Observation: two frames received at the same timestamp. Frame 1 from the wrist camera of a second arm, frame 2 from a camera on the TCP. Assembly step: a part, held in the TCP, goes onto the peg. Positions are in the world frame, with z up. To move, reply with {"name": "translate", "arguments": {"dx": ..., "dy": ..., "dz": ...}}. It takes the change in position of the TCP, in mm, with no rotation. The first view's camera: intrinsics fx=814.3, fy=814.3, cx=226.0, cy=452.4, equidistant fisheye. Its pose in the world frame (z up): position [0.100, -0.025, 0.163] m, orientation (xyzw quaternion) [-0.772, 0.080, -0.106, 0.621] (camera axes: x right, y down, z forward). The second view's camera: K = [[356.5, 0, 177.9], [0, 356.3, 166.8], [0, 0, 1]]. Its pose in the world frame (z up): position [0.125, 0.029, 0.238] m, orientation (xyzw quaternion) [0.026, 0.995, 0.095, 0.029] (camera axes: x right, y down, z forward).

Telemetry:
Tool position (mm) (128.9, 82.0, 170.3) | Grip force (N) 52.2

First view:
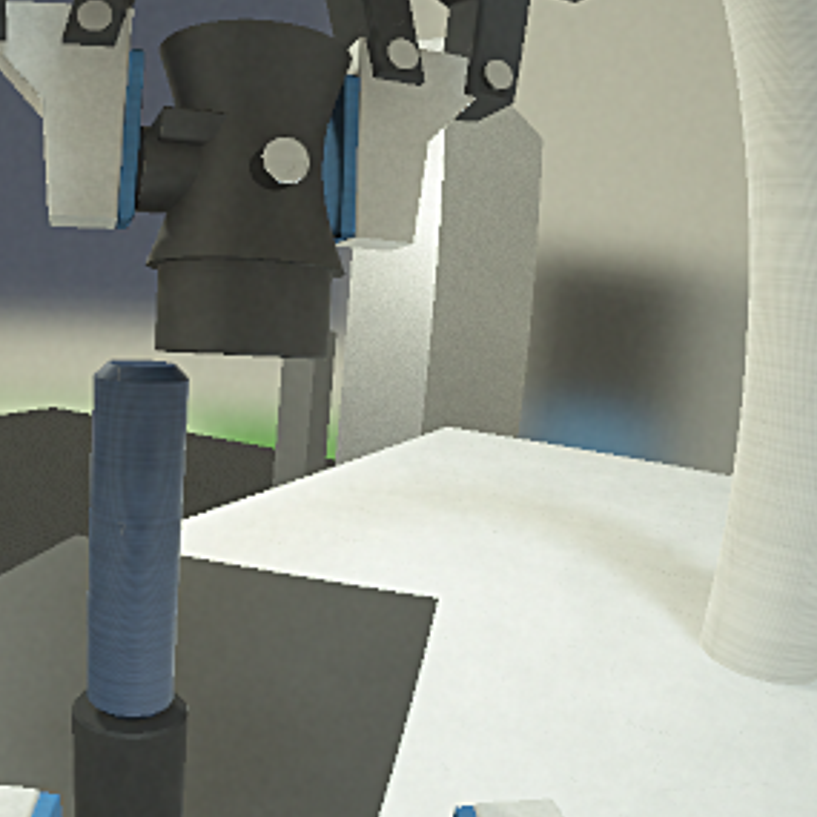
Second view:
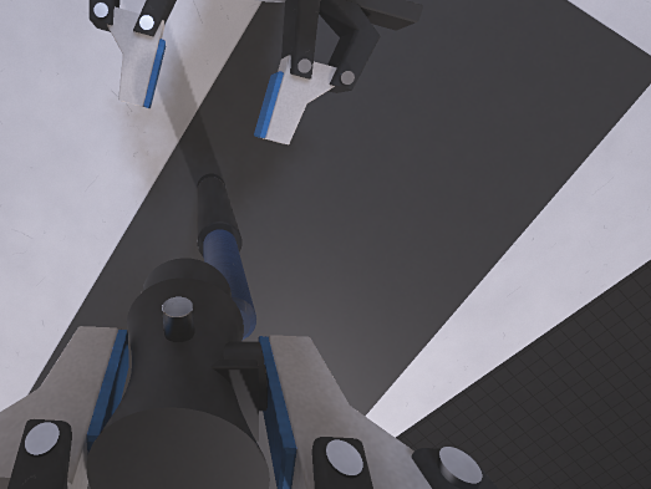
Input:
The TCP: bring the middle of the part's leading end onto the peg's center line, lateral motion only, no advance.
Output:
{"name": "translate", "arguments": {"dx": -11.7, "dy": 9.8, "dz": 0.0}}
